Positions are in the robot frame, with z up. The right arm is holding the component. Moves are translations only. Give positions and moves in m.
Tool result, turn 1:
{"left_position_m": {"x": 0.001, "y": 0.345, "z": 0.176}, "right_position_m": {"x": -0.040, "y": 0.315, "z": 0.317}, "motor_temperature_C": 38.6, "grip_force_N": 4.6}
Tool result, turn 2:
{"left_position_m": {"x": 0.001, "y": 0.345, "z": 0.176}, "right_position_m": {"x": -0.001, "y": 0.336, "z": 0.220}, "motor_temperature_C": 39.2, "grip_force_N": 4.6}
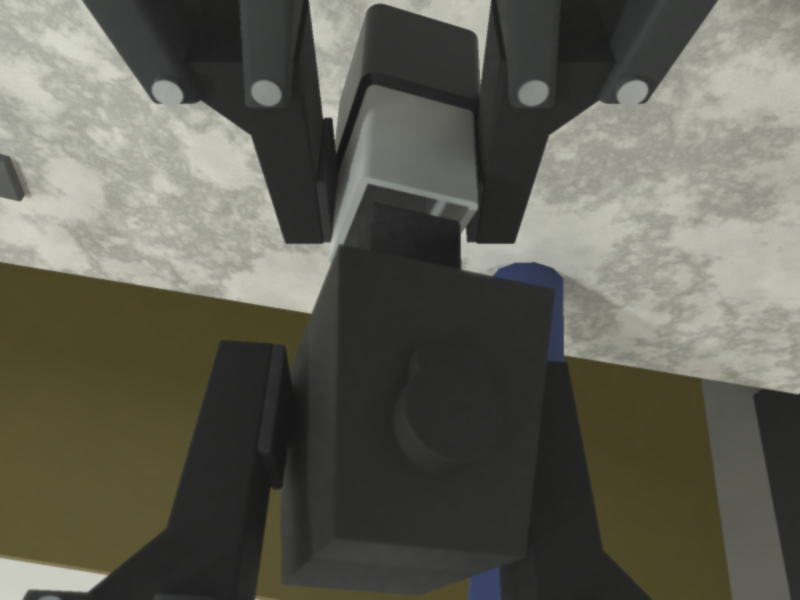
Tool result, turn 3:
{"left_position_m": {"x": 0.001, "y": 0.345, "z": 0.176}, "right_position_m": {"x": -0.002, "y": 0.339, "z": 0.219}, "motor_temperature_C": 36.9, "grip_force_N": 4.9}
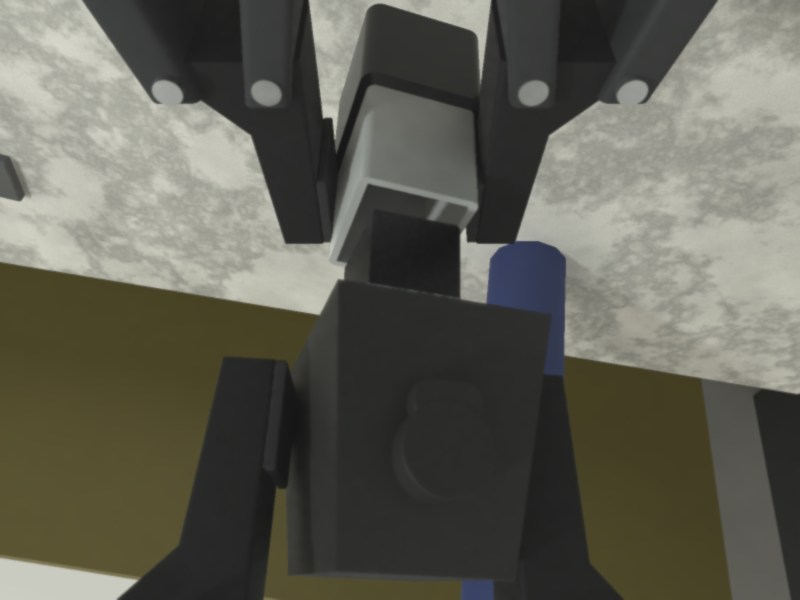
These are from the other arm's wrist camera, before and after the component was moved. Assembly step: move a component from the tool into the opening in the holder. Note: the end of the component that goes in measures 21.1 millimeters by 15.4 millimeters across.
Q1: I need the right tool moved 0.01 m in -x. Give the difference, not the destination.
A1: {"x": -0.010, "y": 0.000, "z": 0.000}
